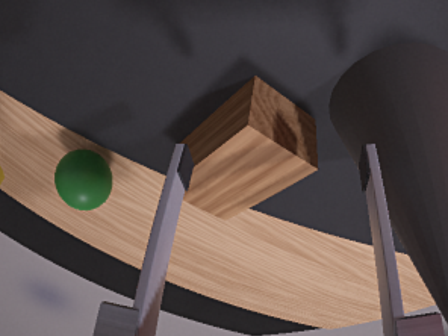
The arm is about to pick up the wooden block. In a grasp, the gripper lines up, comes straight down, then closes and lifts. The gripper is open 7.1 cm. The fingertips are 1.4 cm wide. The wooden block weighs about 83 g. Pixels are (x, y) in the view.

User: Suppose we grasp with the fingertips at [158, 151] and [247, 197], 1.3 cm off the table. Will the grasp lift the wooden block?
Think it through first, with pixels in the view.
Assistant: Way in: clear.
The fingers overlap it by 2.3 cm from their tips.
Width at the pads: 4.5 cm
Once gripped, the pads press on it head-on.
Weight: about 83 g
Center of mass: [237, 156], 3.9 cm horizontally from the middle of where it's gripped
The pads can hold that.
Answer: Yes.
